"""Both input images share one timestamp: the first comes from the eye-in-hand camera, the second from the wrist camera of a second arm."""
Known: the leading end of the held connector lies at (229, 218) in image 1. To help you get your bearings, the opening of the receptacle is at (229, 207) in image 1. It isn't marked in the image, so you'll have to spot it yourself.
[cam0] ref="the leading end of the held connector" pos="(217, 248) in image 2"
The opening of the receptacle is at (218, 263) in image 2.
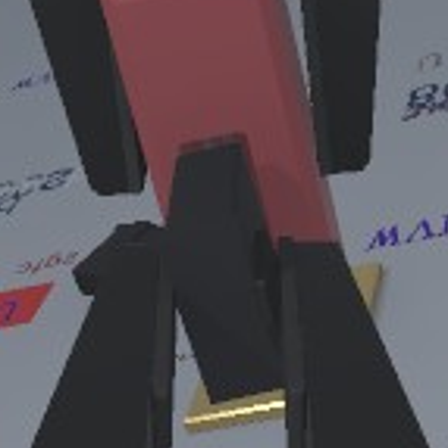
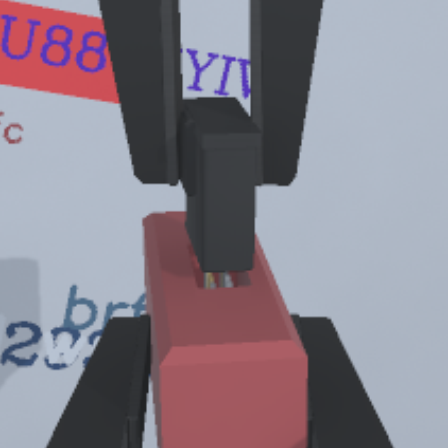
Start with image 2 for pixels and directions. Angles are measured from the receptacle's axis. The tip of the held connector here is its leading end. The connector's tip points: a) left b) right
a
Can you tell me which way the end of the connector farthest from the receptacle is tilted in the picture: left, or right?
Right
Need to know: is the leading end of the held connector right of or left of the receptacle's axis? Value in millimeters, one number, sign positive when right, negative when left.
0.0
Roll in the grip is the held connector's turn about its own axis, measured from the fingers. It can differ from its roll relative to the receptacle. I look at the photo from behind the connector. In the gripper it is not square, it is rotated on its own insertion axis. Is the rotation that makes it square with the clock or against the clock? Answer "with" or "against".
with
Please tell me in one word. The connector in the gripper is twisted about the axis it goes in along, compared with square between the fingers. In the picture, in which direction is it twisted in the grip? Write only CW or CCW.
CCW
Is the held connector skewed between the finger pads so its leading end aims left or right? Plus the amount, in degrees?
2 deg left
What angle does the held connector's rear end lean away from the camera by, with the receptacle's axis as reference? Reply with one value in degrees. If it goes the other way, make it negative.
-2
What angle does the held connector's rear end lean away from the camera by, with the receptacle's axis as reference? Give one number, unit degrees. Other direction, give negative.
-2
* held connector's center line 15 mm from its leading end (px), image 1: (224, 287)
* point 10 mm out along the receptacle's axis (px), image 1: (229, 253)
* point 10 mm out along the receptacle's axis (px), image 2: (217, 199)
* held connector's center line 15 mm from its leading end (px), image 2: (219, 151)
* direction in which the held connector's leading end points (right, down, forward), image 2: [-0.02, 0.95, 0.32]
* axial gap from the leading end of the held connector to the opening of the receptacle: 2.5 mm
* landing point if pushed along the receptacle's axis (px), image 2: (218, 263)
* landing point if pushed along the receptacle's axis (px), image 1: (229, 207)
